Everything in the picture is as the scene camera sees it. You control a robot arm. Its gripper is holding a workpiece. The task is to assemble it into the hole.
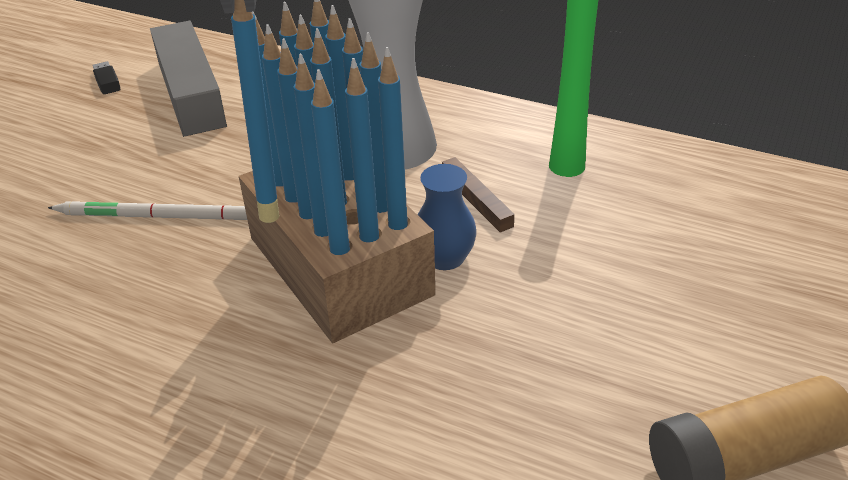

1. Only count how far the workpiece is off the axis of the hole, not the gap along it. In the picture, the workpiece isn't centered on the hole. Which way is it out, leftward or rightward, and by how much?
Leftward, 42.2 mm

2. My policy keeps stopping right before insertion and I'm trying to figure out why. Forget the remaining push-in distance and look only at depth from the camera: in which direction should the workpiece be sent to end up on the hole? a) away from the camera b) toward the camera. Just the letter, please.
a

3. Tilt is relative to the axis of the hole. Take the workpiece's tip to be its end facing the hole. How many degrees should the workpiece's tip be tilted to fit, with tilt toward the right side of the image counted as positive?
2°

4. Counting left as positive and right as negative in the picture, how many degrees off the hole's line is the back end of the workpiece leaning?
-2°

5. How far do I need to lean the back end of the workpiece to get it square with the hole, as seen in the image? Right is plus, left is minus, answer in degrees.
-2°
